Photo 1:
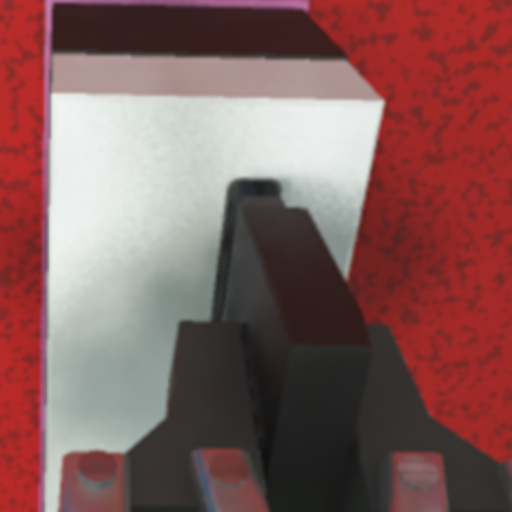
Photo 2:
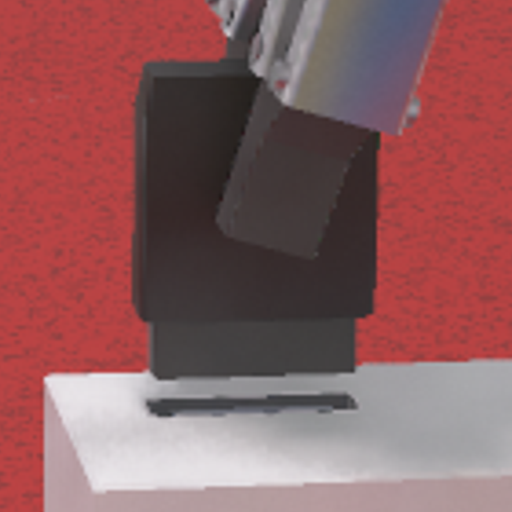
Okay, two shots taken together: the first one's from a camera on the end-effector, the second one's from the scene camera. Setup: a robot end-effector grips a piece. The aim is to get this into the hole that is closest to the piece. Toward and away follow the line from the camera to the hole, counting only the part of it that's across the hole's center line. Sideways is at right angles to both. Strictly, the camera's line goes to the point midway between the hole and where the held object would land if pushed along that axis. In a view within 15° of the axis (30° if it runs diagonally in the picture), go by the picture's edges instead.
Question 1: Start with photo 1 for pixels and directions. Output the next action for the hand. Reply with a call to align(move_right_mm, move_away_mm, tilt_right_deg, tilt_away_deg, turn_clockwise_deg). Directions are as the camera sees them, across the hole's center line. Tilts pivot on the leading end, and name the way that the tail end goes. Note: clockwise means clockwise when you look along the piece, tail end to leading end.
align(-0.2, 0.0, 0, 0, 0)
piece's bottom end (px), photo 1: (249, 283)
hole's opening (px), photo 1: (243, 269)
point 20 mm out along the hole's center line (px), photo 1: (264, 330)
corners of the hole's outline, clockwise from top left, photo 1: (231, 180), (279, 181), (253, 348), (210, 347)
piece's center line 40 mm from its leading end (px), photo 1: (300, 432)
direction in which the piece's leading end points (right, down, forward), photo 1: [0.00, -0.55, 0.83]
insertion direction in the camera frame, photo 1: [0.00, -0.55, 0.83]
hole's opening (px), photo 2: (251, 405)
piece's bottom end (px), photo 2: (251, 369)
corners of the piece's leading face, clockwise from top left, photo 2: (146, 365), (348, 358), (357, 373), (153, 380)
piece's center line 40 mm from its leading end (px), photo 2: (257, 102)
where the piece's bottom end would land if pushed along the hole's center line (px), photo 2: (251, 404)
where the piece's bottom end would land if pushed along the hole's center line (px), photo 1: (244, 268)
